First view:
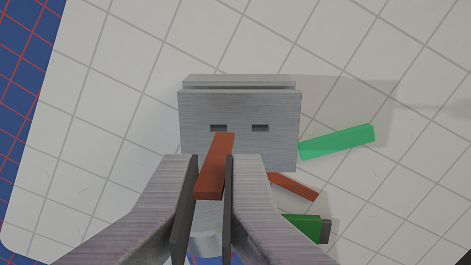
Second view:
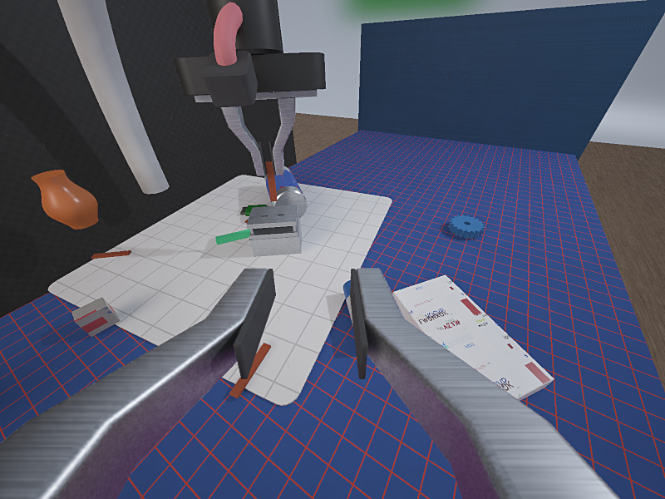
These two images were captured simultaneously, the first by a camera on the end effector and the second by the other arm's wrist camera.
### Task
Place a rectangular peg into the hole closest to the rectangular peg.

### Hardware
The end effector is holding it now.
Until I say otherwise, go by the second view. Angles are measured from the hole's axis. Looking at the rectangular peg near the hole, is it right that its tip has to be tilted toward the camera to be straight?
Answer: Yes
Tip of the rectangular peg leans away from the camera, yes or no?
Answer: Yes
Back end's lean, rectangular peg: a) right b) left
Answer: a
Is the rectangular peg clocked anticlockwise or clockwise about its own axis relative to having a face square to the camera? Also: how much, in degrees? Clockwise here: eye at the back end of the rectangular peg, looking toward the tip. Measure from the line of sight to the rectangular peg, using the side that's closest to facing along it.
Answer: Can't tell exactly from this view: somewhere between 17° clockwise and 54° anticlockwise. A closer look or another angle would help.
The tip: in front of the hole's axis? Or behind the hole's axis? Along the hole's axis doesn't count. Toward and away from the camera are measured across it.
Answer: in front
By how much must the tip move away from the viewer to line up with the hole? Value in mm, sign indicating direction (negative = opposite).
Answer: 4
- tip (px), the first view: [225, 135]
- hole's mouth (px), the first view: [218, 128]
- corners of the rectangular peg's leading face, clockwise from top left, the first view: [216, 131], [234, 132], [234, 138], [216, 138]
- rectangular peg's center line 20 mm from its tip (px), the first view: [219, 154]
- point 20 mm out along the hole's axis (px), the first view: [215, 142]
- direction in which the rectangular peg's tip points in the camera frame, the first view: [0.07, -0.33, 0.94]
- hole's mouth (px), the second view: [280, 214]
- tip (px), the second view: [274, 200]
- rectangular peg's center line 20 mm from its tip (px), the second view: [272, 185]
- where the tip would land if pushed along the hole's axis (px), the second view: [277, 217]
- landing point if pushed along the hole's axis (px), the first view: [226, 119]
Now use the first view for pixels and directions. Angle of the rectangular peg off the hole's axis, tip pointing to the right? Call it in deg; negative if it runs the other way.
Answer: 4
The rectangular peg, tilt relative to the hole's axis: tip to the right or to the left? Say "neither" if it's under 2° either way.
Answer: right
